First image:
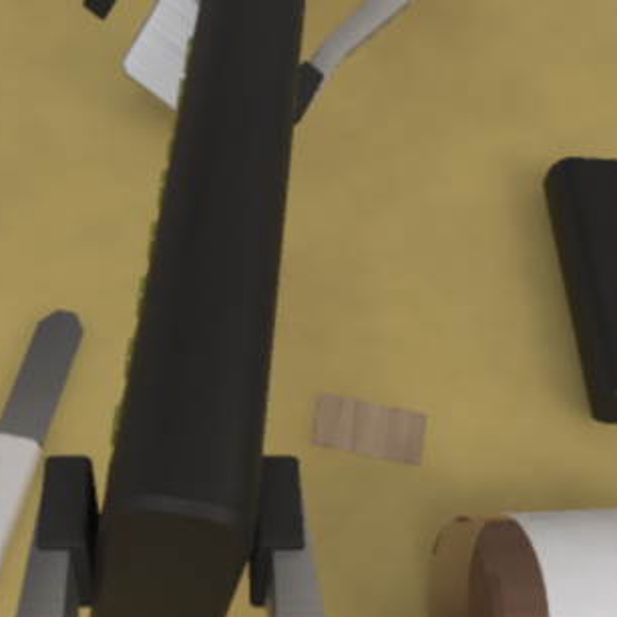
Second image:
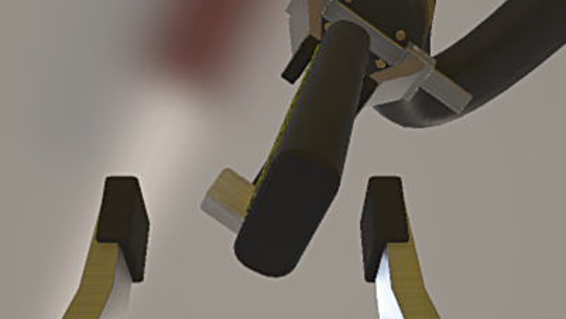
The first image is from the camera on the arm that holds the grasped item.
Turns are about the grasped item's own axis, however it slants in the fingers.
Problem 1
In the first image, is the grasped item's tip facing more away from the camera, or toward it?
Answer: Away
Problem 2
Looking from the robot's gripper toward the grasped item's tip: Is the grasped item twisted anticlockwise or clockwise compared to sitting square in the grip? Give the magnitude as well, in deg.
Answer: 8° clockwise
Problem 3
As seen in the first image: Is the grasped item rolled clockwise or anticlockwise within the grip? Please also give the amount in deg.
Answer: 8° clockwise
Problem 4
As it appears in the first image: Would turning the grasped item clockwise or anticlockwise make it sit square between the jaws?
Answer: Anticlockwise
